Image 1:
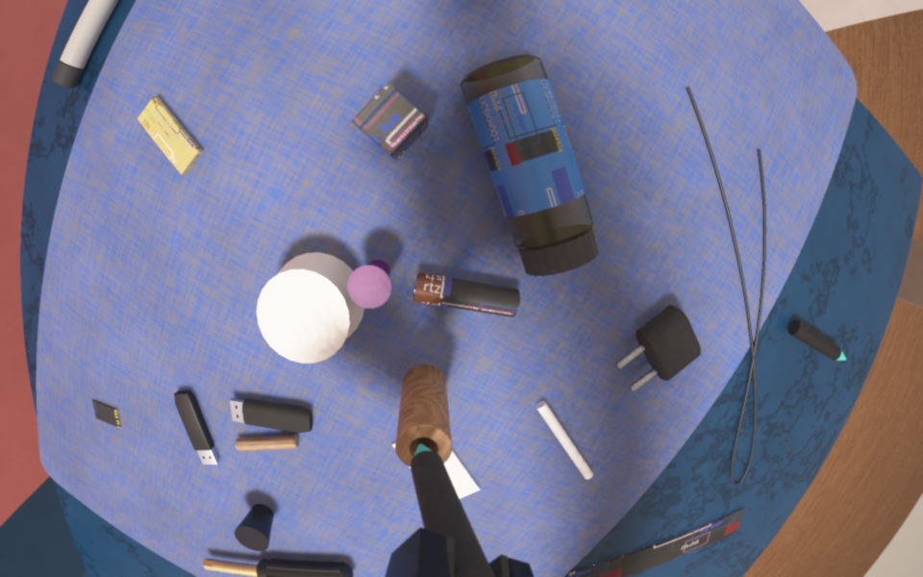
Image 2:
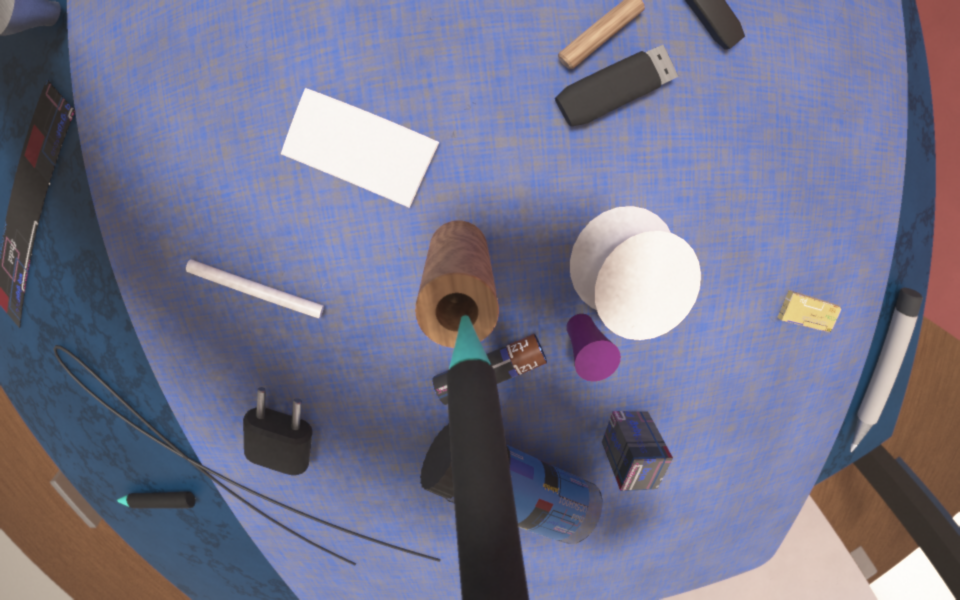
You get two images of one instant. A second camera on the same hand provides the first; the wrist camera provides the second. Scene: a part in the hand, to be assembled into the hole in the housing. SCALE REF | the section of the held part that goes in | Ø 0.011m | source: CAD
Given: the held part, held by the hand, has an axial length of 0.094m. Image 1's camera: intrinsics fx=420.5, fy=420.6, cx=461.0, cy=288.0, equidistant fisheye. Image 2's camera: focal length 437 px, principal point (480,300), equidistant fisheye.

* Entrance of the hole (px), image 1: (423,449)
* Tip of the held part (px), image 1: (420,446)
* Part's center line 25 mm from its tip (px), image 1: (428,470)
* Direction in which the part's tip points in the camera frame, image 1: [-0.20, 0.02, 0.98]
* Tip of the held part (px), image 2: (465,318)
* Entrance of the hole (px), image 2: (457,312)
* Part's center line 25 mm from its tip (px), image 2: (472,390)
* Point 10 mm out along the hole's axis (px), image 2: (456,329)
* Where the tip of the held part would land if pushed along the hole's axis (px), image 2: (465,316)
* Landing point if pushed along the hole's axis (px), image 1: (420,444)
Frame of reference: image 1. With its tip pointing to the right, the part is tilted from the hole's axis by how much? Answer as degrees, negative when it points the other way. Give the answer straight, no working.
-6
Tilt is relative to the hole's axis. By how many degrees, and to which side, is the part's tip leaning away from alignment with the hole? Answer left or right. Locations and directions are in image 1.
6 degrees, left
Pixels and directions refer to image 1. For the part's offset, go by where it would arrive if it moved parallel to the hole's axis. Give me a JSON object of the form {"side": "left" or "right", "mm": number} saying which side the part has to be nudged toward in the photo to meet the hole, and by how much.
{"side": "right", "mm": 1}
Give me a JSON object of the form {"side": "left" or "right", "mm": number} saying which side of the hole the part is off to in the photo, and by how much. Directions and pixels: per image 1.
{"side": "left", "mm": 1}
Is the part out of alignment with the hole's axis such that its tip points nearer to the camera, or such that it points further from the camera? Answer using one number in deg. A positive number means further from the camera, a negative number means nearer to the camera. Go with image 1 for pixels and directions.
16
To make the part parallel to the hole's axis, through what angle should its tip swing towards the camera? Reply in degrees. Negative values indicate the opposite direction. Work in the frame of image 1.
16
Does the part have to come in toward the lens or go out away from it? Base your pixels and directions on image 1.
out
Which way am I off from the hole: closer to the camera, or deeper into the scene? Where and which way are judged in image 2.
Deeper into the scene.
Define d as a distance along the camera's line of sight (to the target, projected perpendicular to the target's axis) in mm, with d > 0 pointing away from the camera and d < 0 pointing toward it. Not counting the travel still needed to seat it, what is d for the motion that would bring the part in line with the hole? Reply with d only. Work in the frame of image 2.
-1
